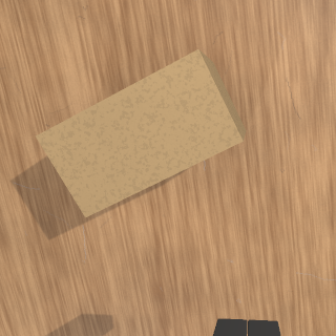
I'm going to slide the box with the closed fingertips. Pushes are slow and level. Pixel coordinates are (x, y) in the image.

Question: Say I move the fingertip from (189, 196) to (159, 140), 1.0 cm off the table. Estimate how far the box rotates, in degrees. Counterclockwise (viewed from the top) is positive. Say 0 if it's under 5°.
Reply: -27
